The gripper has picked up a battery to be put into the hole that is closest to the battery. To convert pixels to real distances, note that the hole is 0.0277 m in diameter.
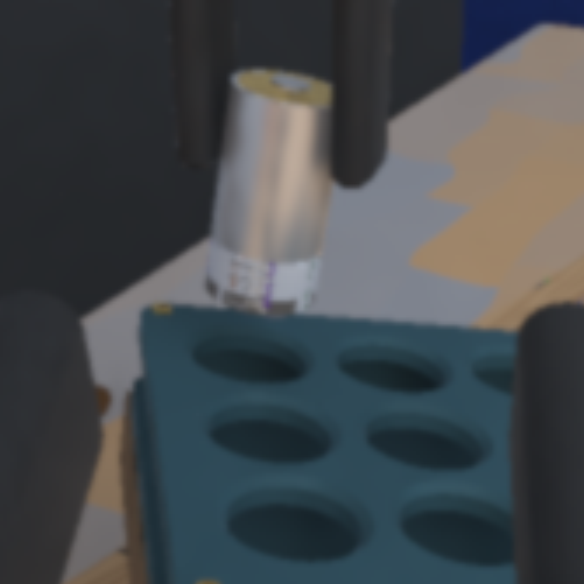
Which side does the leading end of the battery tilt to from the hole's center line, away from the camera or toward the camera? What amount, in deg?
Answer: 0°

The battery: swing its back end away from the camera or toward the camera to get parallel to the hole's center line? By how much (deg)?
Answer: 0°

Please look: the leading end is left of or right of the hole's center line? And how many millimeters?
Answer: Left, 0.1 mm

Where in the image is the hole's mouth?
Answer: x=250, y=353

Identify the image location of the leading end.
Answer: x=259, y=293

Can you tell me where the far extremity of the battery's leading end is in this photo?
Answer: x=262, y=272

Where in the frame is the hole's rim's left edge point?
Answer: x=194, y=344

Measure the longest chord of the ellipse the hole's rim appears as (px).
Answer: 114 px

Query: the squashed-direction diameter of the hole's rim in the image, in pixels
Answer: 49 px

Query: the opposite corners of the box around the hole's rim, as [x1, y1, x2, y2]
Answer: [194, 328, 307, 379]

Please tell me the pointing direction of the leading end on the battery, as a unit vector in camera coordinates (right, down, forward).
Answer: [-0.19, 0.87, 0.46]

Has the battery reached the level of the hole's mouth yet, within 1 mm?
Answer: No

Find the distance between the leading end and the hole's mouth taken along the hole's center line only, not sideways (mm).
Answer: 16.0 mm

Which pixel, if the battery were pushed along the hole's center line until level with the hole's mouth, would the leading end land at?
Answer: x=250, y=353

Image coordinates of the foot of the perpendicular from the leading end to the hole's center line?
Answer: x=259, y=293

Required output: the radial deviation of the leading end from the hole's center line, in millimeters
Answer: 0.1 mm
